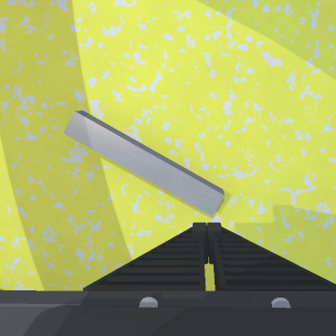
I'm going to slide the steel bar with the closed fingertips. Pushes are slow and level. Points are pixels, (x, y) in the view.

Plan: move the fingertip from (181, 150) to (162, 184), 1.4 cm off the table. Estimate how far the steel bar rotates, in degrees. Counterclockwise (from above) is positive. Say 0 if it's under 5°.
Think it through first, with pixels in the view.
In the view, it goes mostly down.
The center of mass is at (147, 162).
The push's line passes right of the center of mass.
Pushing down, right of the center of mass, turns it clockwise.
Answer: -21
